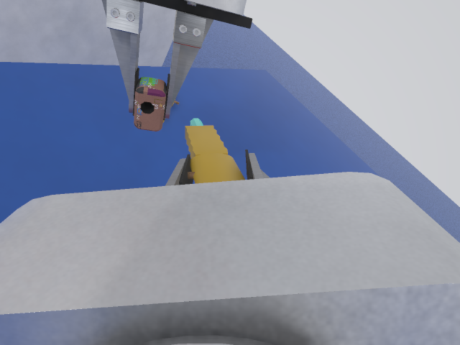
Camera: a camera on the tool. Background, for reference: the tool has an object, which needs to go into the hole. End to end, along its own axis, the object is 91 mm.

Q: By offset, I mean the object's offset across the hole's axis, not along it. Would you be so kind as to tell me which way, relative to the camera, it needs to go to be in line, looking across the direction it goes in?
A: Toward the camera
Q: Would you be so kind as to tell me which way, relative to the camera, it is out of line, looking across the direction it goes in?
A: Away from the camera
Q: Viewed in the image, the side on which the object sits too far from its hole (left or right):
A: Right
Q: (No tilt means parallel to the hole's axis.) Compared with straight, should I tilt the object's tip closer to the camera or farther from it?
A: Closer to the camera.
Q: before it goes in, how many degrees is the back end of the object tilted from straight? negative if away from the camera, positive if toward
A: +12.8°
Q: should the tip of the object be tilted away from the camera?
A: no
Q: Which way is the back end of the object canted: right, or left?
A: It's canted right.
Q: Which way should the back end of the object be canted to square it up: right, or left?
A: It should be canted left.
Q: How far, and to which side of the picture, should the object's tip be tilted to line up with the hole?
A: 4.7° to the right
